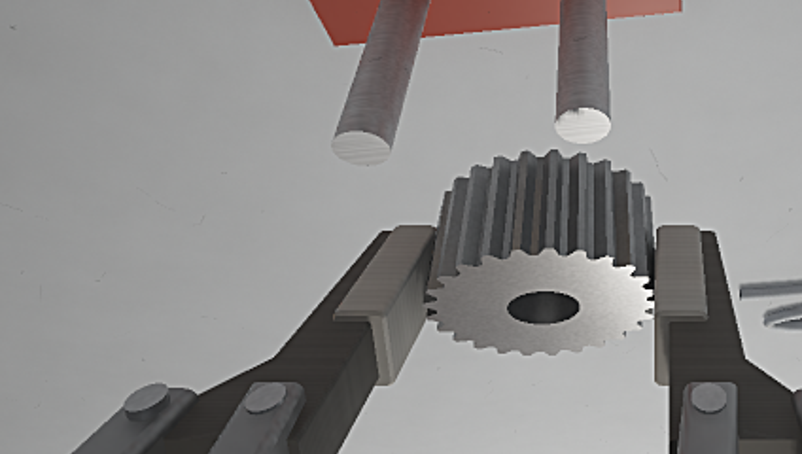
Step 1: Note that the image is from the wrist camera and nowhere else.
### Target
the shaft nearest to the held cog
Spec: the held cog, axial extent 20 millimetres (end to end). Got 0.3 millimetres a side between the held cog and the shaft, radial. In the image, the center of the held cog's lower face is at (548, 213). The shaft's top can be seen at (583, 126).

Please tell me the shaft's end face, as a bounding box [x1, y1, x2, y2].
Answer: [555, 108, 610, 143]

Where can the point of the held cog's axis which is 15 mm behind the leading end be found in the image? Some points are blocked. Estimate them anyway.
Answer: (545, 284)

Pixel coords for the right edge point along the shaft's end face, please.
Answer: (610, 126)

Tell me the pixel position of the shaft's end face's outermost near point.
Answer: (584, 108)

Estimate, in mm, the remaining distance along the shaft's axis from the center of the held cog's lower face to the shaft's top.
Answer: 20.9 mm

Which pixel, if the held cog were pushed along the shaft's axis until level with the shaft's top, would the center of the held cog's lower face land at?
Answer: (552, 132)

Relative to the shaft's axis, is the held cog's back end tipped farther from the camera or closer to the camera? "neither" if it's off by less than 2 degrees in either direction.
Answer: neither

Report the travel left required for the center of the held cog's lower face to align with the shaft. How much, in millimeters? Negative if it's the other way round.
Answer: -6.7

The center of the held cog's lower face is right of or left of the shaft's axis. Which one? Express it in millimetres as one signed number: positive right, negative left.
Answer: -6.7

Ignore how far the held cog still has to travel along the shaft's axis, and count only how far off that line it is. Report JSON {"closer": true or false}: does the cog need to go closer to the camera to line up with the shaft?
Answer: {"closer": true}

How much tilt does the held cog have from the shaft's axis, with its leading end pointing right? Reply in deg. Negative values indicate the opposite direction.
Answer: 0
